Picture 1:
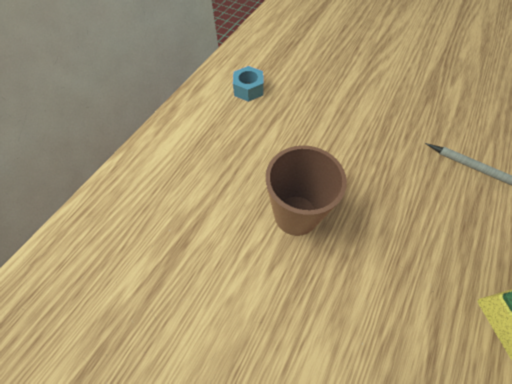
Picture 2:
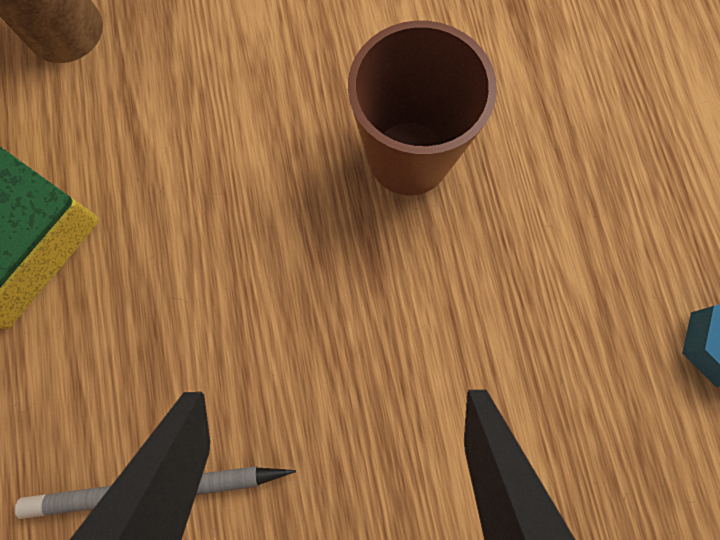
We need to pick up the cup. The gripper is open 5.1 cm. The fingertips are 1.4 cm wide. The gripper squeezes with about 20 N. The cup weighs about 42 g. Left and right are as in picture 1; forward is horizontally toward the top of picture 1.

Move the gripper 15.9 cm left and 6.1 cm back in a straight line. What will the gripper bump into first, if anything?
Nothing
